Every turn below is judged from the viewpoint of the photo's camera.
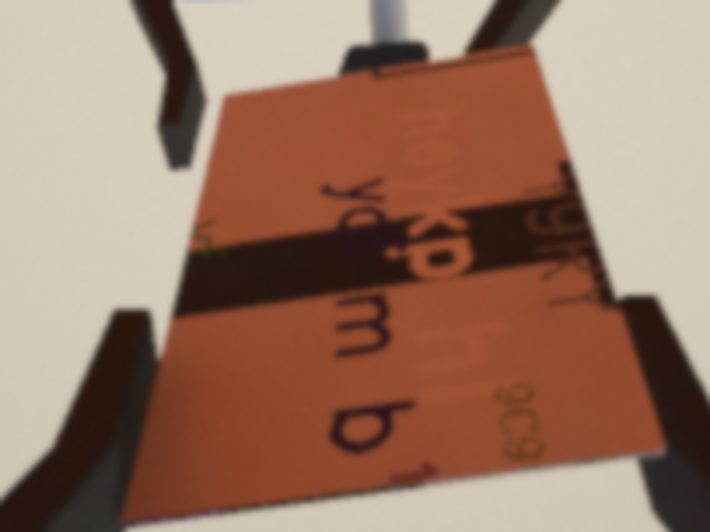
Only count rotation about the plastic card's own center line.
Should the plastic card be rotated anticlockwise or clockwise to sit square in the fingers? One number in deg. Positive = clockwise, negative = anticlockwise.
+9
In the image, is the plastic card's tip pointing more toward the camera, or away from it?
away
